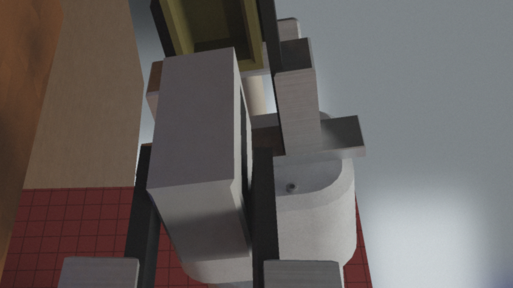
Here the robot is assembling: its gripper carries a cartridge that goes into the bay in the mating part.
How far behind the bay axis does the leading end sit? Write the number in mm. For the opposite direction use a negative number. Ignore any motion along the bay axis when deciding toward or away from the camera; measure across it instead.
3

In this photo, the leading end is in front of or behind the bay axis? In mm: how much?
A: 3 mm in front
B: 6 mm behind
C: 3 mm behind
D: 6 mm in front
C
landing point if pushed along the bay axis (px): (212, 35)
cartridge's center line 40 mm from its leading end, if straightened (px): (205, 201)
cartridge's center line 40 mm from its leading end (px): (205, 201)

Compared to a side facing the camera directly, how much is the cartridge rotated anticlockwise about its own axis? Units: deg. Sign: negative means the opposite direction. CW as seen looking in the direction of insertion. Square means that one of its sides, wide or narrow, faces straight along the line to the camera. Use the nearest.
14
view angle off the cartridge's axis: 40°

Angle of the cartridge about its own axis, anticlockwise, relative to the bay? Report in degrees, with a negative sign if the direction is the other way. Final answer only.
0

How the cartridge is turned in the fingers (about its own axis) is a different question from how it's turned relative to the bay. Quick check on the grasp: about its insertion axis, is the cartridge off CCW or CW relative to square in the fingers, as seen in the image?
CCW

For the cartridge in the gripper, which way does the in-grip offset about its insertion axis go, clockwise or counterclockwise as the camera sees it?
counterclockwise
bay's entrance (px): (212, 28)
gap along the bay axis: 27 mm
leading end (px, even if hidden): (209, 91)
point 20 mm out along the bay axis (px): (210, 68)
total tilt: 0°
